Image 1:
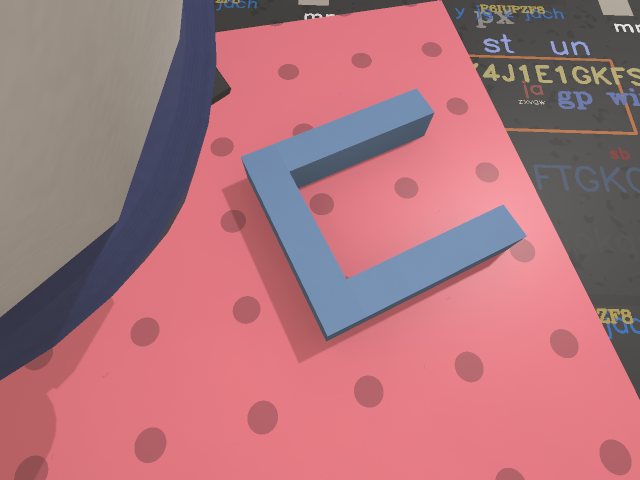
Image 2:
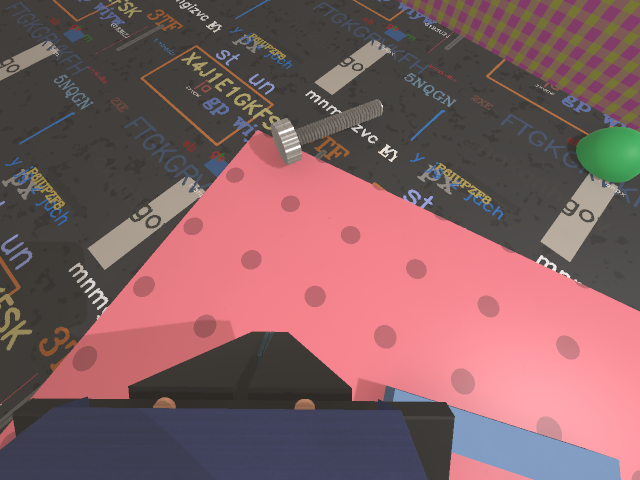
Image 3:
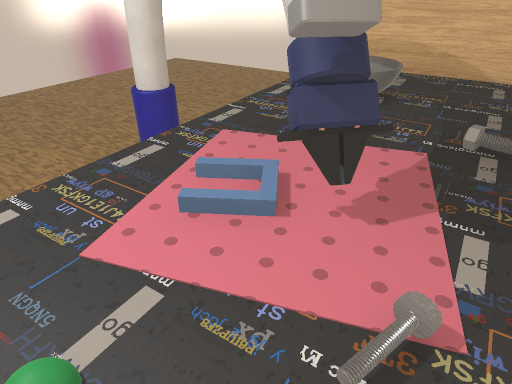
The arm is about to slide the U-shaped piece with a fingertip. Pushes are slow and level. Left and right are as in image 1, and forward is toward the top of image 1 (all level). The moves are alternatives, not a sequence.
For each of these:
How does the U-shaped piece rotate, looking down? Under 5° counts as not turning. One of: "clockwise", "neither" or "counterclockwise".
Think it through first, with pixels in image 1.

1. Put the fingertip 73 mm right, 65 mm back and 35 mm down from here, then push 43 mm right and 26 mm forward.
Center of mass: [358, 211]
Path: [272, 352] to [369, 294]
Looking along the push, its line passes 36 mm right of the center of mass.
Pushing on the right turns it counterclockwise.
Answer: counterclockwise

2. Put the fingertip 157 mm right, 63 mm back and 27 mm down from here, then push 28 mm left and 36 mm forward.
Center of mass: [358, 211]
Path: [474, 345] to [400, 263]
Looking along the push, its line passes 3 mm left of the center of mass.
That leaves almost no lever to turn it.
Answer: neither

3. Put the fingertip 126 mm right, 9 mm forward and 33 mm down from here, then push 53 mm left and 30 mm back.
Center of mass: [358, 211]
Path: [386, 198] to [278, 255]
The line of the push goes through the center of mass.
That leaves almost no lever to turn it.
Answer: neither
